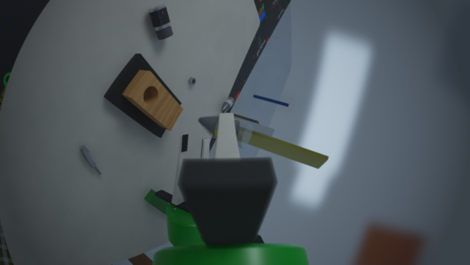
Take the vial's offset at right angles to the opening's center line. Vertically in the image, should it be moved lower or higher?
Higher
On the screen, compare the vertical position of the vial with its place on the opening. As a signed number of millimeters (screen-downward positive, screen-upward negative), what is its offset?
+8 mm
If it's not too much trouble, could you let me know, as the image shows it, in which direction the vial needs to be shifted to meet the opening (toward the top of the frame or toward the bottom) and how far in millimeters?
Toward the top of the frame, 8 mm
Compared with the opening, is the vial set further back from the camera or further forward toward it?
Further forward
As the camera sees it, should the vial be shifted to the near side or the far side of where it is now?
the far side
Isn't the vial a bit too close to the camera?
Yes
